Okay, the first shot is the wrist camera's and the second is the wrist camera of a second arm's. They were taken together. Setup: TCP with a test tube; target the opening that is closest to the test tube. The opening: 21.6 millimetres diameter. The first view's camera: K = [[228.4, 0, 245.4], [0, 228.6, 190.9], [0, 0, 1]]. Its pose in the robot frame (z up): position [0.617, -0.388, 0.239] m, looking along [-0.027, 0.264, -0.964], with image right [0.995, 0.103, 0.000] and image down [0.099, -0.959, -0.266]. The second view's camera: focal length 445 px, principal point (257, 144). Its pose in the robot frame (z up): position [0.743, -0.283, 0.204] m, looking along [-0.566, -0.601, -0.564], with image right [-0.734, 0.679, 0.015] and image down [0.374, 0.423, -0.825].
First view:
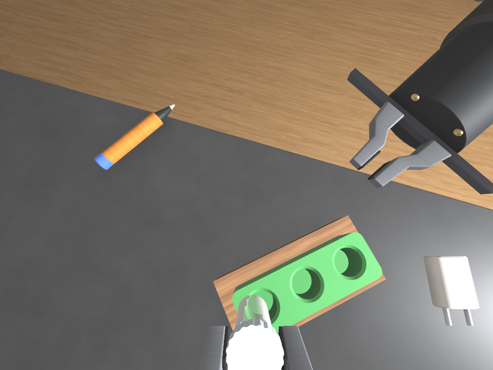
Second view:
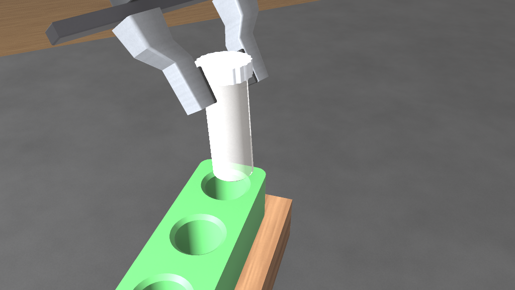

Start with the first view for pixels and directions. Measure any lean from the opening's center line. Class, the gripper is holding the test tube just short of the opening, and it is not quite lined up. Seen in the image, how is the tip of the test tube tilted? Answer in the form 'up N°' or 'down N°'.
up 6°
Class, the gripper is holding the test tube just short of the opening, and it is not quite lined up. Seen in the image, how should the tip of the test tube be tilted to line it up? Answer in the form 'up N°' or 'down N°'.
down 6°
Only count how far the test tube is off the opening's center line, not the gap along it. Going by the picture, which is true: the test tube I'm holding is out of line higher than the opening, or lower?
lower
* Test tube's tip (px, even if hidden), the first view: (252, 310)
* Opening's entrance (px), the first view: (262, 307)
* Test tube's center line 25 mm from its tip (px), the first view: (253, 324)
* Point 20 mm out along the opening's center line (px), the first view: (264, 314)
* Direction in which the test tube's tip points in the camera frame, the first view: [0.01, 0.17, 0.99]
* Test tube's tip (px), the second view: (233, 171)
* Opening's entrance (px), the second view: (225, 183)
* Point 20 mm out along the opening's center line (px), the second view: (224, 152)
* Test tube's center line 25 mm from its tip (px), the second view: (229, 128)
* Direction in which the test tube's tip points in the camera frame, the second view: [0.05, 0.86, 0.50]
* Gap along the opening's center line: 3.4 mm
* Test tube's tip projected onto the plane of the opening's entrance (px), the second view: (233, 176)
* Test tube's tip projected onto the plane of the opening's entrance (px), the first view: (252, 309)
